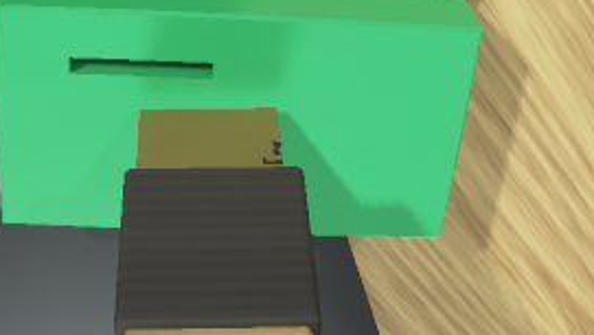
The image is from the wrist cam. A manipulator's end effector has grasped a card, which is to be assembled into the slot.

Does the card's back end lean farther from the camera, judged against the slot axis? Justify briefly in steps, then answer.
If it were straight, the card would be seen about 29° from end-on
It's seen about 39° from end-on
Its back end leans 39 - 29 = 10° farther from the camera, so its leading end points closer to the camera
So: Yes
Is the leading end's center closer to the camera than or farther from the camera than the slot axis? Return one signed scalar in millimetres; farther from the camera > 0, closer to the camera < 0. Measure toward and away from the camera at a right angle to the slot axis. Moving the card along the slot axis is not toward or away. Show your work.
Leading end at x=208, y=112, slot at x=141, y=68
Gap along the axis ≈ 2.4 mm
Pushed straight in, it lands at x=208, y=105
Its miss has a component of 35.7 px farther from the camera
Scale that way ≈ 5.08 px/mm
Offset = 35.7 / 5.08 = 7.0 mm
So: 7.0
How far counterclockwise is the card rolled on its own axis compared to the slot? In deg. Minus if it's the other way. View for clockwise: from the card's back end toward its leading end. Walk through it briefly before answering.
Across its leading end, its midline runs from x=139, y=113 to x=277, y=111
Matched to the slot, that would run from x=139, y=109 to x=276, y=114
So it's rolled about 4° counterclockwise
So: 4
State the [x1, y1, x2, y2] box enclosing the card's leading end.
[139, 106, 277, 117]
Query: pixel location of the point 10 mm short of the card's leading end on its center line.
x=209, y=150
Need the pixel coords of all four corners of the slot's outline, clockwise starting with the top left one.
x=69, y=57, x=214, y=63, x=213, y=79, x=69, y=73
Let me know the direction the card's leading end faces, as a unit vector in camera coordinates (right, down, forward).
[-0.02, -0.65, 0.76]
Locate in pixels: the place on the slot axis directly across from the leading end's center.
x=140, y=74
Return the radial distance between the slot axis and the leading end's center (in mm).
13.8
